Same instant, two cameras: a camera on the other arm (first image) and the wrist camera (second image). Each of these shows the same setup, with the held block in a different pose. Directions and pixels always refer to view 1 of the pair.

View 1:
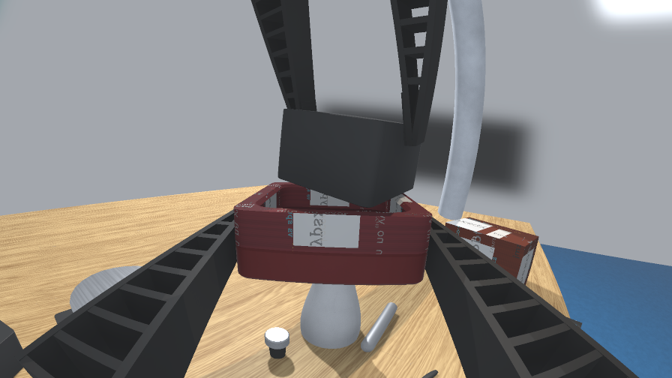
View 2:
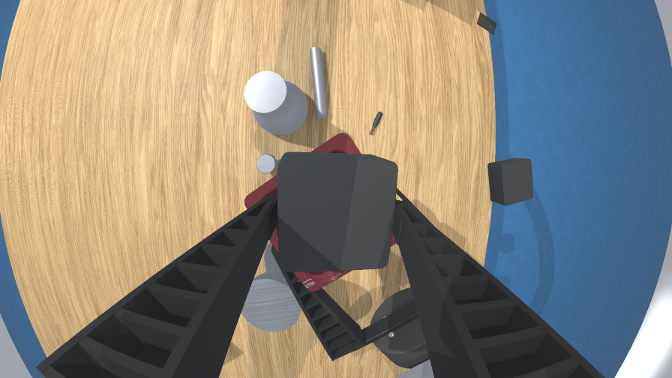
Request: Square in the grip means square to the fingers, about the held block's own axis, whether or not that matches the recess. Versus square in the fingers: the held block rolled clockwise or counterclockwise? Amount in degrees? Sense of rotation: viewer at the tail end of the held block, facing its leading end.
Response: 0°
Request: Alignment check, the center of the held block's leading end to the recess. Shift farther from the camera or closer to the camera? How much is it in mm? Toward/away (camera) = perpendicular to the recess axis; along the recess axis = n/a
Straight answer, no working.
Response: closer, 10.2 mm
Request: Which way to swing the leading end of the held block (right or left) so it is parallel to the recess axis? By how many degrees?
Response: right, 5°
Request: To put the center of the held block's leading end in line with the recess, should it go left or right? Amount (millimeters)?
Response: left, 7.8 mm
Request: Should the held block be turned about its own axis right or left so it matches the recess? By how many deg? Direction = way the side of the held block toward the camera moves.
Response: right, 35°

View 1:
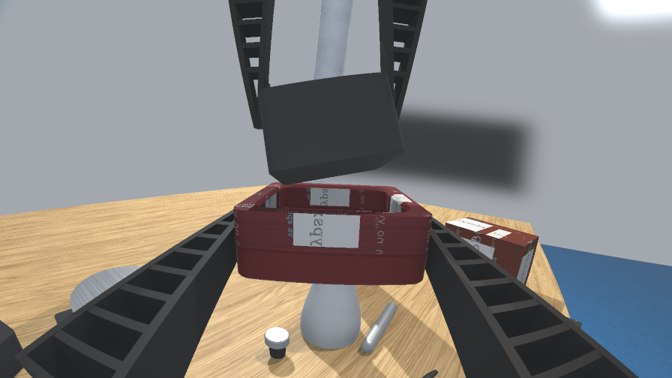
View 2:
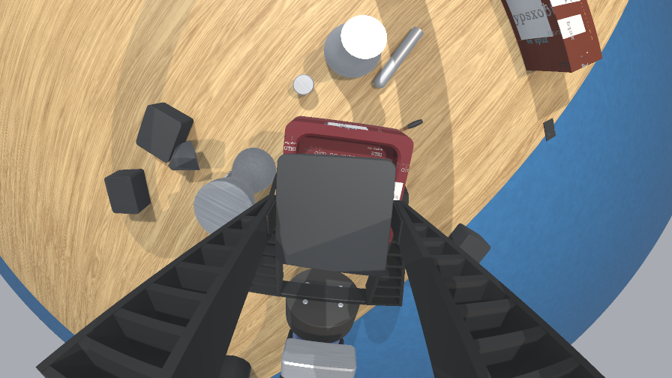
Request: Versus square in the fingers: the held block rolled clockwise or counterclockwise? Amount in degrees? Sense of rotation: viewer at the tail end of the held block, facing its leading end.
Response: clockwise, 1°
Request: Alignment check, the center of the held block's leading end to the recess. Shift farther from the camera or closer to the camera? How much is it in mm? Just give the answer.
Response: farther, 3.8 mm
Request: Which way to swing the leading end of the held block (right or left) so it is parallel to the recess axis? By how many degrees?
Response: left, 12°
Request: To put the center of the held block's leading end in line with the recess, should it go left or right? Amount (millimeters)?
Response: 0.0 mm
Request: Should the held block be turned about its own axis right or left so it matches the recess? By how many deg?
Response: left, 5°

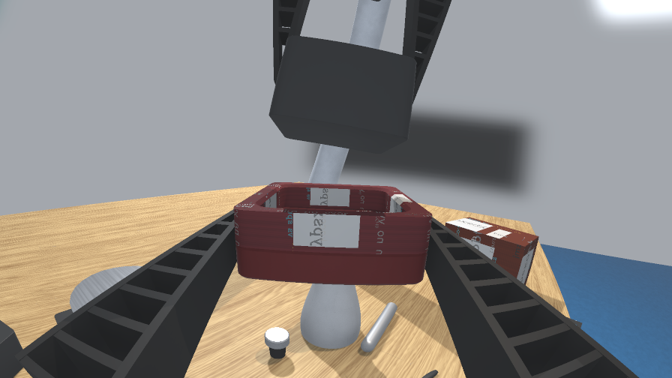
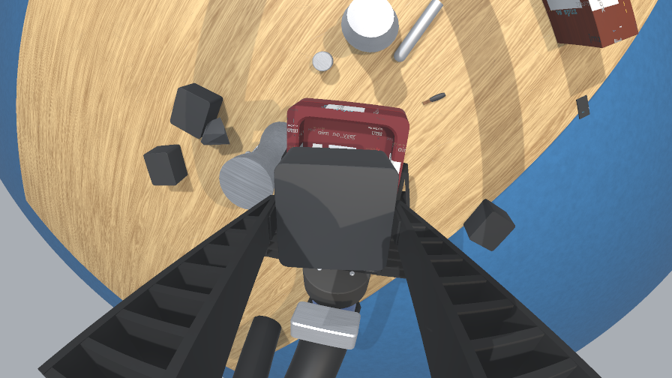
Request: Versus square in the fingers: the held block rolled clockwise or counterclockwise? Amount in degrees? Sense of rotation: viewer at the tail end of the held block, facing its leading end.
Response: 0°
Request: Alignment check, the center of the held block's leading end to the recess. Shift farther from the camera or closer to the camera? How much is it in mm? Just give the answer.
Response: farther, 4.8 mm
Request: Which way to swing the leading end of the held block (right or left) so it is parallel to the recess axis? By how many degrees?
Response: right, 7°
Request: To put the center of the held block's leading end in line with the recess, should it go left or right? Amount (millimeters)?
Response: right, 0.2 mm
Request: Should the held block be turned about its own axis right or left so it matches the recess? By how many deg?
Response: left, 2°

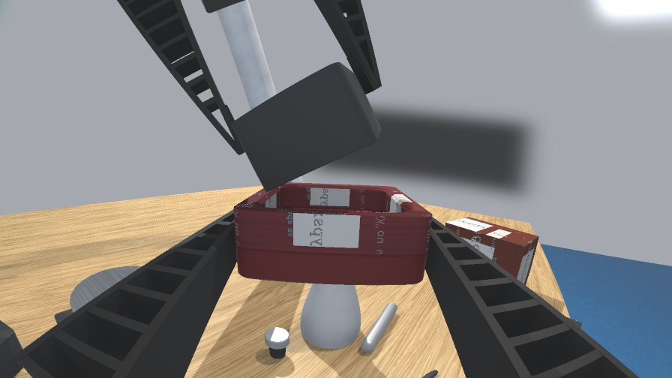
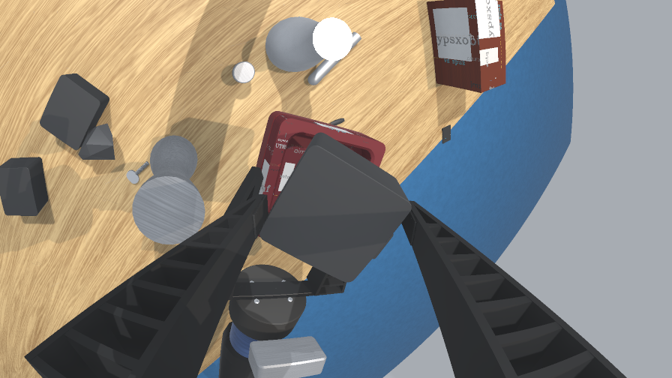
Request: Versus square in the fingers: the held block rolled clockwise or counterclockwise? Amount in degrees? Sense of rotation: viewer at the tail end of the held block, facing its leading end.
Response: clockwise, 30°
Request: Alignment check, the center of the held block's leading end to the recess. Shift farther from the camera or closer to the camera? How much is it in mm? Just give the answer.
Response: closer, 4.4 mm
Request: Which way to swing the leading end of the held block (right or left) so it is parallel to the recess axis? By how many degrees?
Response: left, 28°
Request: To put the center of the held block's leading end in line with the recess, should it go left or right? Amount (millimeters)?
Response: right, 2.6 mm
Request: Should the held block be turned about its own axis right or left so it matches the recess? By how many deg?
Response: right, 13°
